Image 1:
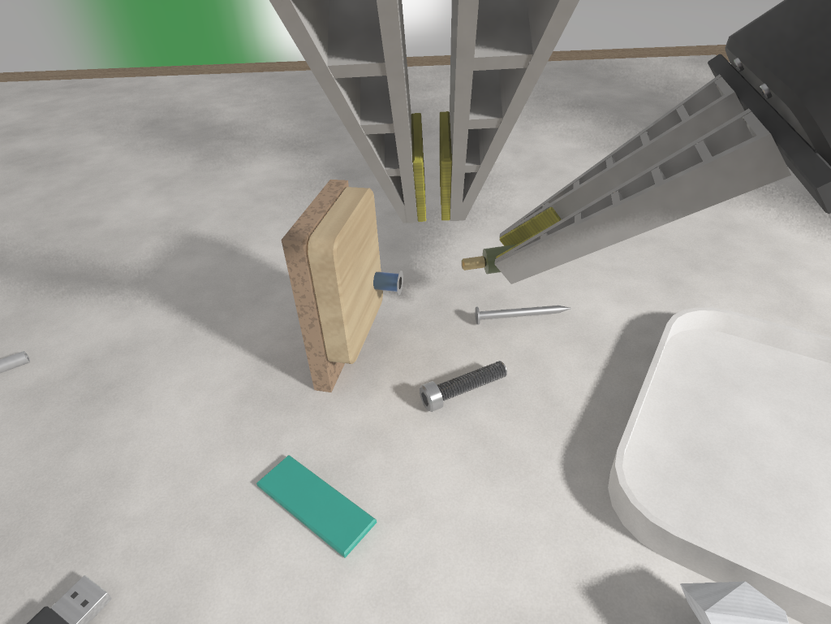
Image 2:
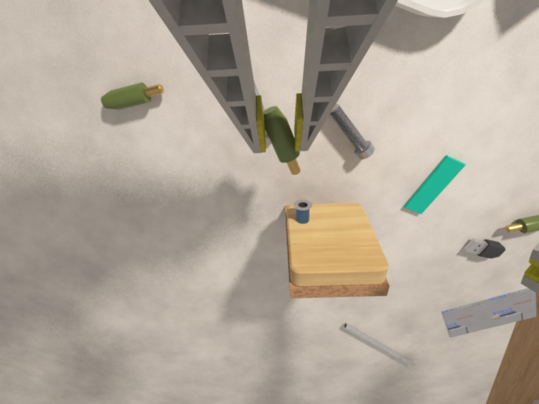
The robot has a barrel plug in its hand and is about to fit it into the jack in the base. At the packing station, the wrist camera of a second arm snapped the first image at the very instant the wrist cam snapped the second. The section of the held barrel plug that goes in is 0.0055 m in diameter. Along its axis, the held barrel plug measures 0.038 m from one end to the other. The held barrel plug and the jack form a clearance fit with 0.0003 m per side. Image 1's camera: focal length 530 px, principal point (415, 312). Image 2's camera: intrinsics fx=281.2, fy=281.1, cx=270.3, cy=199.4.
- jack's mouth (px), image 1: (400, 282)
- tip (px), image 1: (461, 264)
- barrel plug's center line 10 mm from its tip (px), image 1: (483, 261)
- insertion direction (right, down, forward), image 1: [-0.98, -0.10, 0.19]
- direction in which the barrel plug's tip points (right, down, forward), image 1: [-0.99, 0.14, -0.05]
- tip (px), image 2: (296, 172)
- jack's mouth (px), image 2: (302, 204)
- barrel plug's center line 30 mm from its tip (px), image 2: (276, 124)
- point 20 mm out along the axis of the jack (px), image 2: (303, 177)
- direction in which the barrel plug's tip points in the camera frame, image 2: [0.38, 0.74, 0.55]
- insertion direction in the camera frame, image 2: [0.05, 0.83, 0.56]
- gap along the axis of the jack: 29 mm
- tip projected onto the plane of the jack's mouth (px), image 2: (296, 214)
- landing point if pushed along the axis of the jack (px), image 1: (401, 259)
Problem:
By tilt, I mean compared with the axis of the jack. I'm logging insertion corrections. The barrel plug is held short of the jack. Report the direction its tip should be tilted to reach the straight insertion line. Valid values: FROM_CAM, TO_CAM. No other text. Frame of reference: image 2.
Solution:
TO_CAM
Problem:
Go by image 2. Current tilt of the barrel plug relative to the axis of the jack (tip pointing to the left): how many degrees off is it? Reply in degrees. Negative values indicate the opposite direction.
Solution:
-19
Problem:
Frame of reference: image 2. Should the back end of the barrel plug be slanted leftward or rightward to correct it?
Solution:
It should be slanted rightward.
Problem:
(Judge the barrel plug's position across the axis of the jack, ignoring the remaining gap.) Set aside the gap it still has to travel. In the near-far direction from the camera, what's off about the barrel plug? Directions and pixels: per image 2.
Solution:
It's too near the camera.
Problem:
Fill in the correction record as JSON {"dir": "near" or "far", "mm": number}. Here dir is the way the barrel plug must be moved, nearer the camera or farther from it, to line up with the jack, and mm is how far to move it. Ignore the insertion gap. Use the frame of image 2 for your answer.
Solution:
{"dir": "far", "mm": 10}
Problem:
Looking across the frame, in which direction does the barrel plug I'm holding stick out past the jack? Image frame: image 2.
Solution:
To the left.
